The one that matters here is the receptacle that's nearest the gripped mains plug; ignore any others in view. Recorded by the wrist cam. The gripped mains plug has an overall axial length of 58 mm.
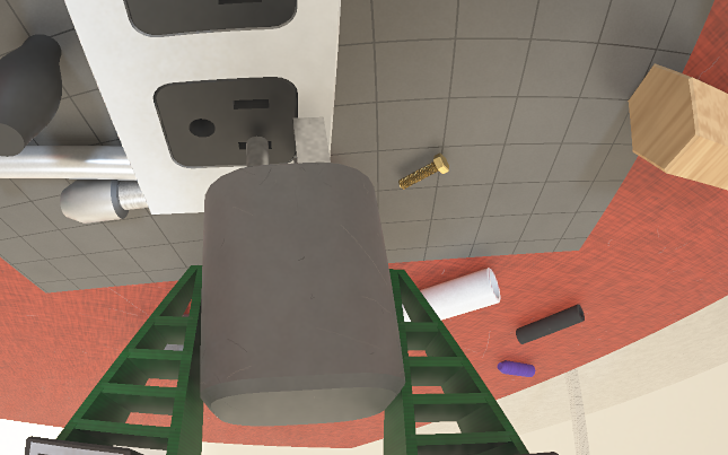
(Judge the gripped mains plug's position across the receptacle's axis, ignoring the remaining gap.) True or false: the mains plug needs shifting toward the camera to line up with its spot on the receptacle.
True

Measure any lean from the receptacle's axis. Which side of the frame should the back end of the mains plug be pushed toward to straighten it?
Left

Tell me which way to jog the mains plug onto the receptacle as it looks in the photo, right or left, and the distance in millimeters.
Left, 11.9 millimeters

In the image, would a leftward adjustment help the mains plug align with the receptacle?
Yes
